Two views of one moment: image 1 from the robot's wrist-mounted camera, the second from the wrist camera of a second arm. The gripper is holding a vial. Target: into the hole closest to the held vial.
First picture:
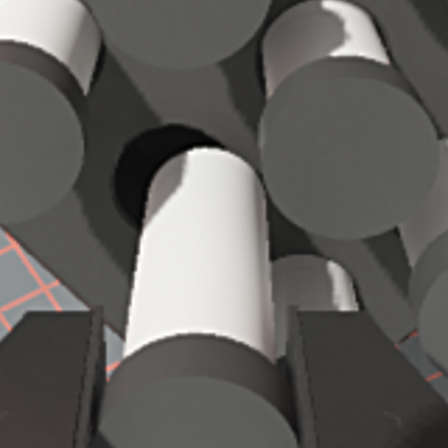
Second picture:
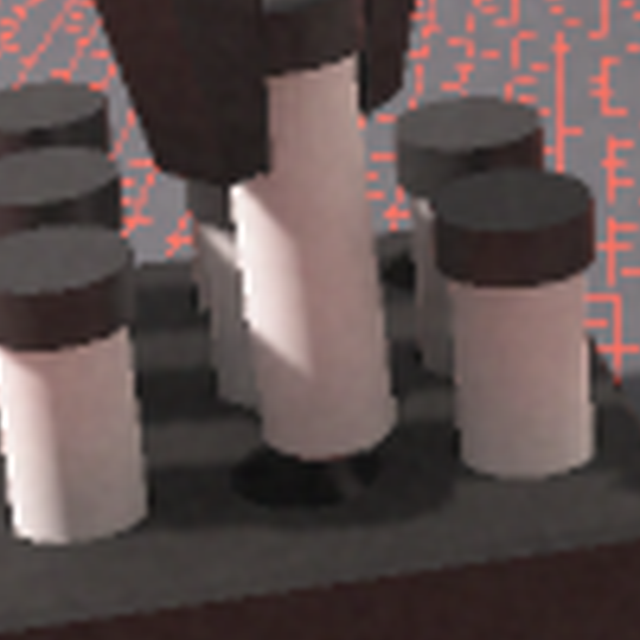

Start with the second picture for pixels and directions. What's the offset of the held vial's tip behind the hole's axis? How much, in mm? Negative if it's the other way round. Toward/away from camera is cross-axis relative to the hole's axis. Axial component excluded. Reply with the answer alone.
2.9
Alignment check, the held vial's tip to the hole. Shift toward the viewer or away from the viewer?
toward
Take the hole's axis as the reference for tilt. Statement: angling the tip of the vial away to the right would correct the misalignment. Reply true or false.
false
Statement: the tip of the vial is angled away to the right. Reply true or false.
true
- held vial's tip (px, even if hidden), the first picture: (206, 199)
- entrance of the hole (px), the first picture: (175, 184)
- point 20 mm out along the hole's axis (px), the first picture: (169, 262)
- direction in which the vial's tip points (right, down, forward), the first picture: [0.03, -0.33, 0.94]
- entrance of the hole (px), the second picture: (305, 471)
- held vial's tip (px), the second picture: (329, 432)
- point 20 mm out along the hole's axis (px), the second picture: (290, 306)
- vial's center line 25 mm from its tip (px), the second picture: (304, 226)
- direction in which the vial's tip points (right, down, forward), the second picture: [0.11, 0.95, 0.31]
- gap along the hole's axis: 2.9 mm
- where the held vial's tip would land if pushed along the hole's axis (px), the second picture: (331, 456)
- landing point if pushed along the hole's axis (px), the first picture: (206, 189)
